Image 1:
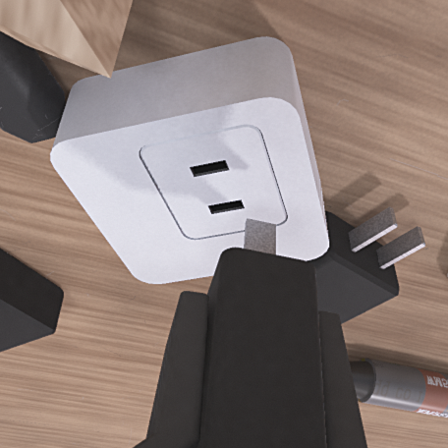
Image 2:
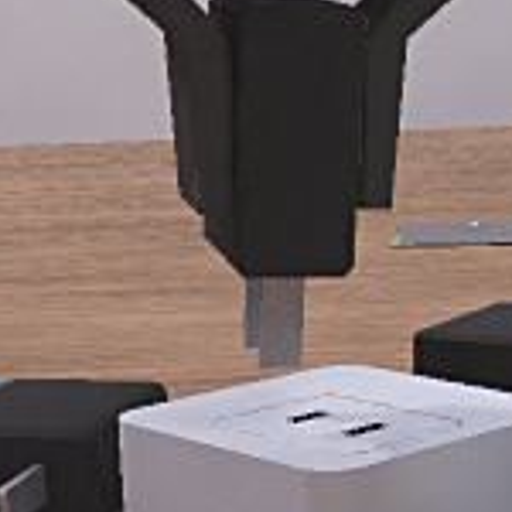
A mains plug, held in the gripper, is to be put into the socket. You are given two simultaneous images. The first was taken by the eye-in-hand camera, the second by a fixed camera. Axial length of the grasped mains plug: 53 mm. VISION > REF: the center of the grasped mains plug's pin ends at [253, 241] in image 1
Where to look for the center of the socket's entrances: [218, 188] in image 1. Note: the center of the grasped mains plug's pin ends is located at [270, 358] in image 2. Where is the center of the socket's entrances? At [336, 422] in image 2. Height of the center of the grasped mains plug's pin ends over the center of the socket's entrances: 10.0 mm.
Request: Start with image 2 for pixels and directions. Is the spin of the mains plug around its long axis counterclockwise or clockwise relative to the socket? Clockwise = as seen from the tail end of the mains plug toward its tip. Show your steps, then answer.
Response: Across its tip, its midline runs from [250, 358] to [291, 358]
Matched to the socket, that would run from [254, 361] to [286, 355]
So it's rolled about 29° clockwise
=> clockwise
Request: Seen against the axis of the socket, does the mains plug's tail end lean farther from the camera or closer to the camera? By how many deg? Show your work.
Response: If it were straight, the mains plug would be seen about 78° from end-on
It's seen about 76° from end-on
Its tail end leans 78 - 76 = 2° closer to the camera, so its tip points farther from the camera
=> closer, 2 degrees
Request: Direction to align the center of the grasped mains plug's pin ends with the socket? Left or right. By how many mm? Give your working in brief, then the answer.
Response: Tip at [270, 358], socket at [336, 422]
Gap along the axis ≈ 10.0 mm
Pushed straight in, it lands at [273, 421]
Its miss has a component of 62.4 px left
Scale that way ≈ 6.54 px/mm
Offset = 62.4 / 6.54 = 9.5 mm
=> right, 9.5 mm
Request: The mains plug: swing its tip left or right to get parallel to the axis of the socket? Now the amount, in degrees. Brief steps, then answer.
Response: Tip at [270, 358]
50 mm back along its center line: [283, 23]
If it were straight, that would be at [255, 22]
The difference has a component of 27.9 px right
At about 6.89 px/mm, that's 27.9 / 6.89 = 4.0 mm
Its tail end leans asin(4.0 / 50) = 5° that way, so its tip points left
=> right, 5 degrees
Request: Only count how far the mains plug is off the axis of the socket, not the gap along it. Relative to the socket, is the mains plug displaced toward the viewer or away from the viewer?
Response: Away from the viewer
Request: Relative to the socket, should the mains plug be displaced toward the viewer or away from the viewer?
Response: Toward the viewer
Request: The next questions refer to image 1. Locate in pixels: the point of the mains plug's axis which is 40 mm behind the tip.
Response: [245, 420]
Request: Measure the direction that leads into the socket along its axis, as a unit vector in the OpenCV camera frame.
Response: [-0.02, -0.76, 0.65]
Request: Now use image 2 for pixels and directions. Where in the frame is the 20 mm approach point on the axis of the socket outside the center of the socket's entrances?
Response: [331, 293]
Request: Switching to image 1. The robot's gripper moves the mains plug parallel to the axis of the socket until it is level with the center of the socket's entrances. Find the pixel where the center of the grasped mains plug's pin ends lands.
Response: [252, 207]
